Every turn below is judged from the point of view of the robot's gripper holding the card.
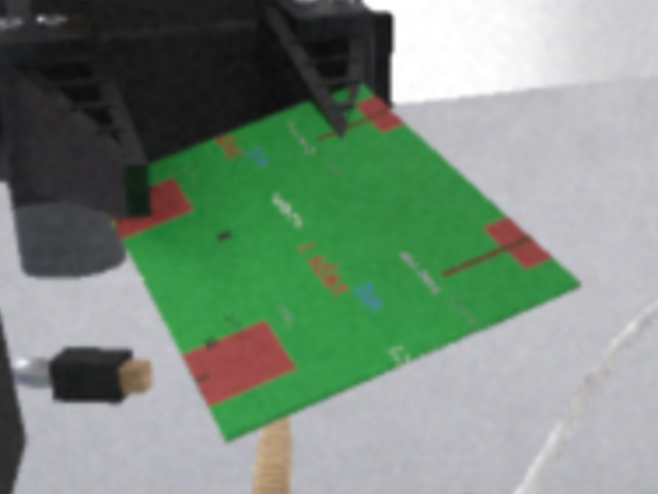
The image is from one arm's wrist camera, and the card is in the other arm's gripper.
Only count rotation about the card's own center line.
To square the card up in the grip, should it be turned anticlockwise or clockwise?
anticlockwise

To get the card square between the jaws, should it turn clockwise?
no

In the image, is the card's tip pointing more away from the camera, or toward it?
toward
